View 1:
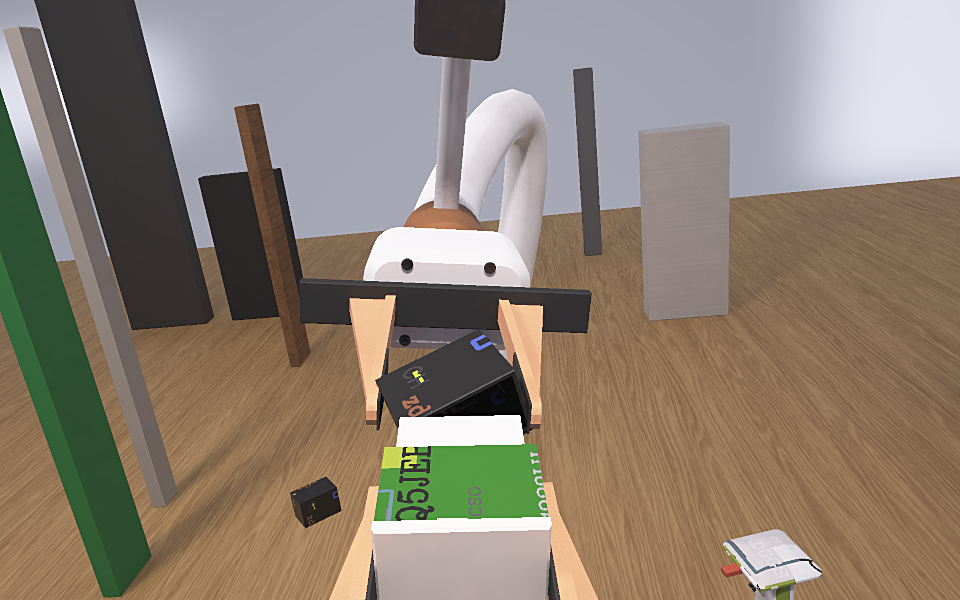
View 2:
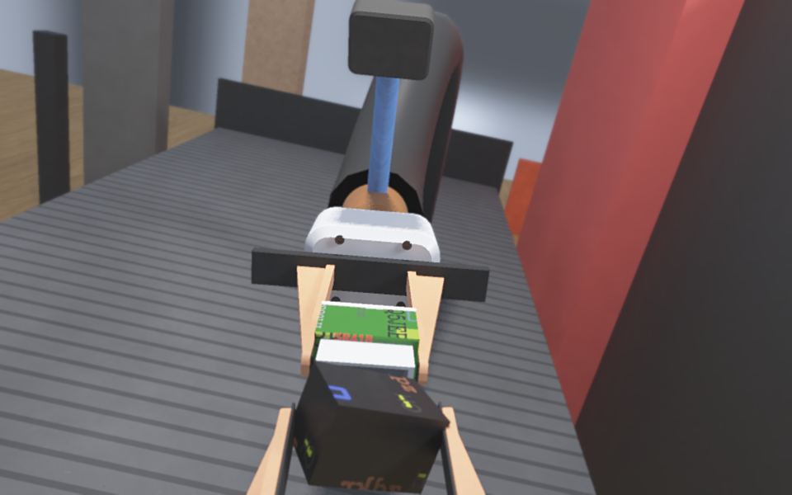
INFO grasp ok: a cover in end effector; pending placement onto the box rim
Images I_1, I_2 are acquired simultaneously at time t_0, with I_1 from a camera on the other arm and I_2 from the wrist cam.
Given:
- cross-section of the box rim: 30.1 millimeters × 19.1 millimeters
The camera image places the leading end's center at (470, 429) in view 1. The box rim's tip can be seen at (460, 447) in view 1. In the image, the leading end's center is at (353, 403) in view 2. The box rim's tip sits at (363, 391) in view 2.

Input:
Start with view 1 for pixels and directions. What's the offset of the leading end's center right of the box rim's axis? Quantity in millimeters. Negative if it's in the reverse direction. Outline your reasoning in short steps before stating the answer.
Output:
Leading end at (470, 429), box rim at (460, 447)
Gap along the axis ≈ 7.6 mm
Pushed straight on, it lands at (471, 446)
Its miss has a component of 10.8 px right
Scale that way ≈ 3.89 px/mm
Offset = 10.8 / 3.89 = 2.8 mm
Answer: 2.8
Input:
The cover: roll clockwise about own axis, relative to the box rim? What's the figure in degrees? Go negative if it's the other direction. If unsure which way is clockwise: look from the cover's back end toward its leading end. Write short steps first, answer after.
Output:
Across its leading end, its midline runs from (414, 458) to (524, 400)
Matched to the box rim, that would run from (410, 444) to (526, 414)
So it's rolled about 17° clockwise
Answer: 17
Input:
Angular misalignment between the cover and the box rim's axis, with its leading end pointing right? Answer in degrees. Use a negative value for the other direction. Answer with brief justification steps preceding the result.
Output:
Leading end at (470, 429)
20 mm back along its center line: (444, 390)
If it were straight, that would be at (469, 388)
The difference has a component of 24.7 px left
At about 3.42 px/mm, that's 24.7 / 3.42 = 7.2 mm
Its back end leans asin(7.2 / 20) = 21° that way, so its leading end points right
Answer: 21
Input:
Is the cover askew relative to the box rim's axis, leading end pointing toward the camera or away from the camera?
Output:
Away
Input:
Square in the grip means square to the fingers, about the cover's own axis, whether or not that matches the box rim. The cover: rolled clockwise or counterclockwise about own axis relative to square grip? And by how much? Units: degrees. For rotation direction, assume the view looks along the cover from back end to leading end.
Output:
Clockwise, 21°
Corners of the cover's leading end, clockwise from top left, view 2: (313, 359), (413, 378), (388, 442), (287, 430)
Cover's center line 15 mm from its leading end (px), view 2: (370, 431)
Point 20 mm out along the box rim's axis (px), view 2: (360, 429)
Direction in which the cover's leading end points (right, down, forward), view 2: [-0.38, -0.27, 0.88]
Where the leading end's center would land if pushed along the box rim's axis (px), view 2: (354, 390)
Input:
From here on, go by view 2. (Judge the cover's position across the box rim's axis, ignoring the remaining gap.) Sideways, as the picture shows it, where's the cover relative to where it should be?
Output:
Too far left
